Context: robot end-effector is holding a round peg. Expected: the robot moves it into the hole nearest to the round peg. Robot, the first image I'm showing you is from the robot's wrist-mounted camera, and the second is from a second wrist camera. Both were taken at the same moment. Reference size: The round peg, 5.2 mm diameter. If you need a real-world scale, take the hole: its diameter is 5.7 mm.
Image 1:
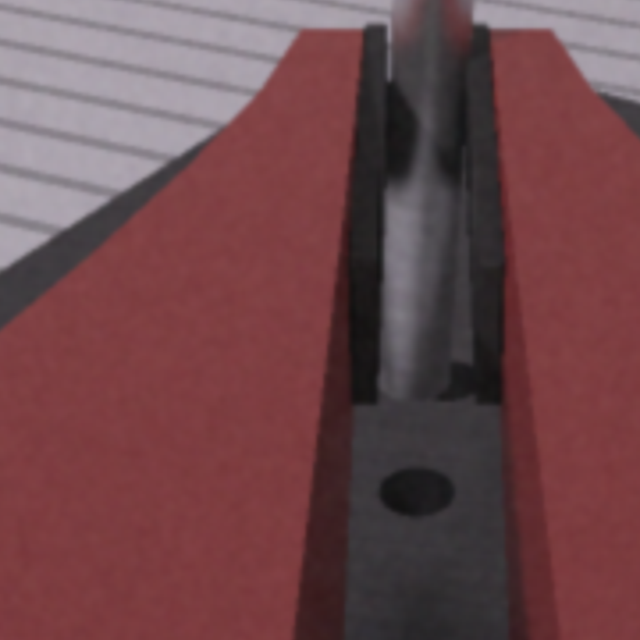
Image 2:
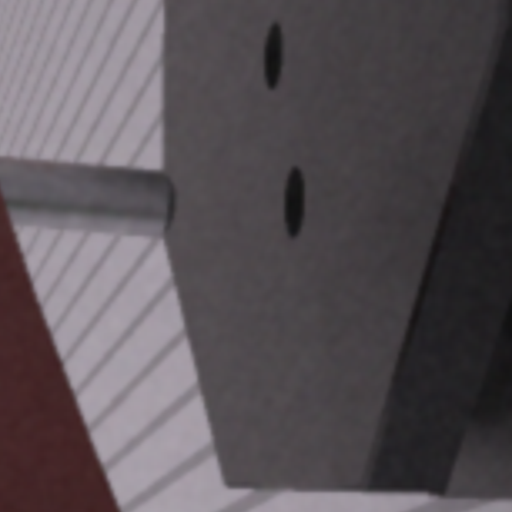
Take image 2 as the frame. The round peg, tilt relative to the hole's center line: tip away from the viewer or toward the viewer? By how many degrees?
Away, 2.1°

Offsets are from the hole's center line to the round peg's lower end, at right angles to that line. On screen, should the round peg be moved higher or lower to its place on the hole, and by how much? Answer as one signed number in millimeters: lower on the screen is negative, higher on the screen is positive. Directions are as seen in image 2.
+0.8 mm
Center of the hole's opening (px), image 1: (416, 491)
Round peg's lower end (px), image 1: (412, 387)
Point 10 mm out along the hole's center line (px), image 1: (416, 380)
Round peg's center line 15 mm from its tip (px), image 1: (422, 205)
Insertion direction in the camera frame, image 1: [0.00, 0.89, 0.46]
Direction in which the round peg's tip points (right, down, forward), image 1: [-0.05, 0.89, 0.46]
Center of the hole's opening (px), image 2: (294, 202)
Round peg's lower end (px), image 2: (169, 204)
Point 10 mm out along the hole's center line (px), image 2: (167, 194)
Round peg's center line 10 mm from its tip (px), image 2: (42, 193)
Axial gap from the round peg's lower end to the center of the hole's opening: 9.9 mm
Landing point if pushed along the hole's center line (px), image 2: (294, 212)
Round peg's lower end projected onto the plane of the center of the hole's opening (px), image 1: (412, 498)
